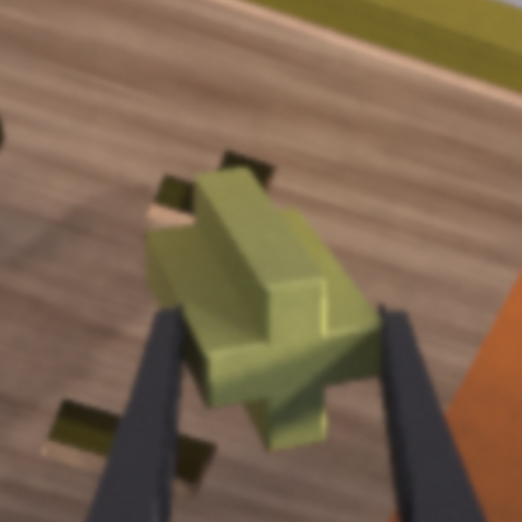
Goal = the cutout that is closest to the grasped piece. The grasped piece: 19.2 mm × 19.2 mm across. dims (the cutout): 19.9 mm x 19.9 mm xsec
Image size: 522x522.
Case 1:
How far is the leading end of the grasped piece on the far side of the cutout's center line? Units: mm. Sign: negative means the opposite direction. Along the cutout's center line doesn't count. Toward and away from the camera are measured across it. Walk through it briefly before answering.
Leading end at [221, 242], cutout at [227, 217]
Gap along the axis ≈ 13.1 mm
Pushed straight in, it lands at [227, 183]
Its miss has a component of 34.4 px nearer to the camera
Scale that way ≈ 6.4 px/mm
Offset = 34.4 / 6.4 = 5.4 mm
Final answer: -5.4
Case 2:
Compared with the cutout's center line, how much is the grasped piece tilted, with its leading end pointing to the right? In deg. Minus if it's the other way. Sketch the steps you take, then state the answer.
Leading end at [221, 242]
20 mm back along its center line: [268, 321]
If it were straight, that would be at [209, 349]
The difference has a component of 55.9 px to the right
At about 9.12 px/mm, that's 55.9 / 9.12 = 6.1 mm
Its tail end leans asin(6.1 / 20) = 18° that way, so its leading end points to the left
Final answer: -18
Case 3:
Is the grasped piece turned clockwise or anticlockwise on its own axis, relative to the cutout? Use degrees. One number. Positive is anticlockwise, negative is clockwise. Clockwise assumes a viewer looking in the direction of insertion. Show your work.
Across its leading end, its midline runs from [148, 253] to [292, 231]
Matched to the cutout, that would run from [151, 229] to [288, 254]
So it's rolled about 20° anticlockwise
Final answer: 20
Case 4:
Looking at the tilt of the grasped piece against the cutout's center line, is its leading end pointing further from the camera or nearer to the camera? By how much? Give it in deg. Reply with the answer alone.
further, 11 deg
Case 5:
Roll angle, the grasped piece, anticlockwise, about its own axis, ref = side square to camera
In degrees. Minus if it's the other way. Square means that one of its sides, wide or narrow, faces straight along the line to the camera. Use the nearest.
-26
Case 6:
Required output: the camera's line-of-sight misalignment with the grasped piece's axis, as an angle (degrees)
30 deg
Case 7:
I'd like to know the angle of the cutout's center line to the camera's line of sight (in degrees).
35 deg
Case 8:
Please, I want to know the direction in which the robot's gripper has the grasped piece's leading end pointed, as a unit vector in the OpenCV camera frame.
[-0.29, -0.24, 0.92]
